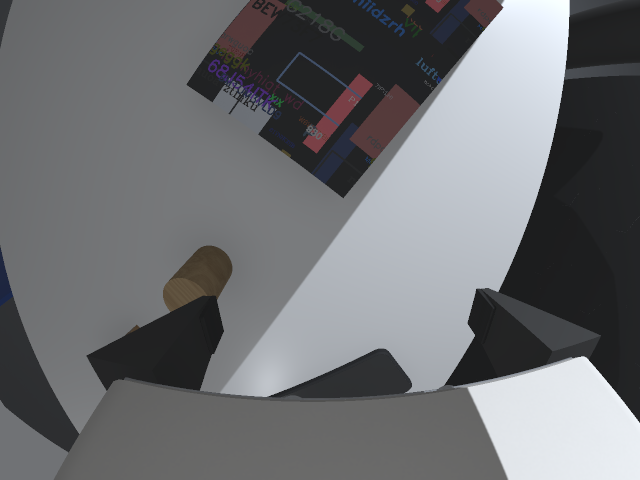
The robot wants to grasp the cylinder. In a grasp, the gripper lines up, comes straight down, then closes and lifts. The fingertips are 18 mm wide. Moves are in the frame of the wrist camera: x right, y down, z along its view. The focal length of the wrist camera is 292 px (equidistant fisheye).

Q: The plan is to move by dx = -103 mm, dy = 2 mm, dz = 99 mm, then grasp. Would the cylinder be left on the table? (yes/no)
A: no
